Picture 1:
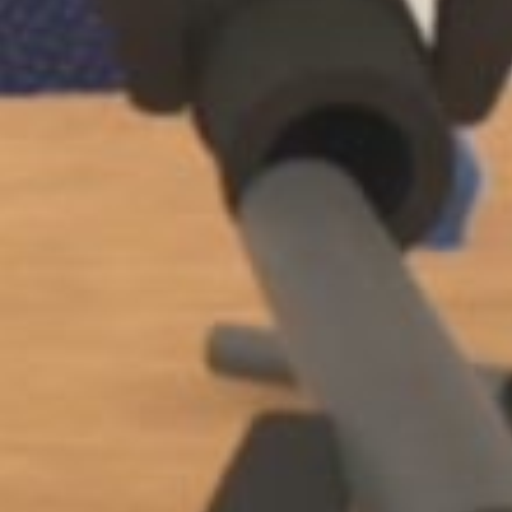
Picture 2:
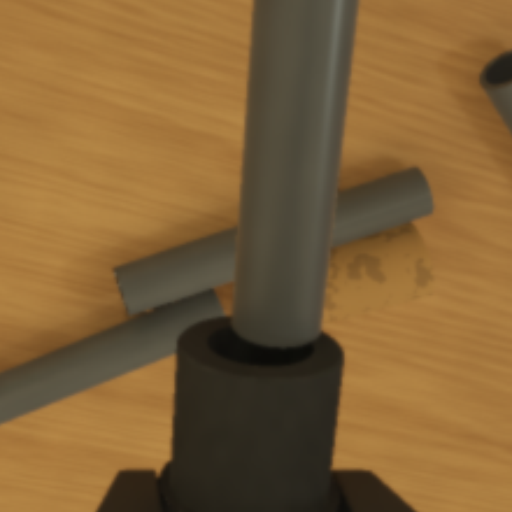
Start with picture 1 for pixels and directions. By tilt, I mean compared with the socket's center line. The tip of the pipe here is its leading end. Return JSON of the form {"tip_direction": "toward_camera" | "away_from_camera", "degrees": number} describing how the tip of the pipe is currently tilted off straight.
{"tip_direction": "away_from_camera", "degrees": 6}
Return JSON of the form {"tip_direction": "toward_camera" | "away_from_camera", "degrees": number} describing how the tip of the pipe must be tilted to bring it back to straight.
{"tip_direction": "toward_camera", "degrees": 6}
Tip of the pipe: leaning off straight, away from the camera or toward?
Away
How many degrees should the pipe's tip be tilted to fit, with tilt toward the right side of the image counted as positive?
4°
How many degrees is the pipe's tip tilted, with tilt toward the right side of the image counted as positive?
-4°
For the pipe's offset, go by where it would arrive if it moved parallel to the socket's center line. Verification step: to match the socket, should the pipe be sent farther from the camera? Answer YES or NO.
NO
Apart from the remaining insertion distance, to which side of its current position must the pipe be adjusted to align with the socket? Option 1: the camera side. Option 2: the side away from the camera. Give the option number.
1
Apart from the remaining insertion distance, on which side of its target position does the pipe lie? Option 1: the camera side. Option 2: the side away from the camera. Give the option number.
2
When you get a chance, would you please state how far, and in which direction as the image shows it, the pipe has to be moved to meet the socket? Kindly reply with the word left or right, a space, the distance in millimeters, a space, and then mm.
right 4.3 mm
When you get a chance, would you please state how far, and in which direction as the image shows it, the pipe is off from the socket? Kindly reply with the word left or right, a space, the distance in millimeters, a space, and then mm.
left 4.3 mm
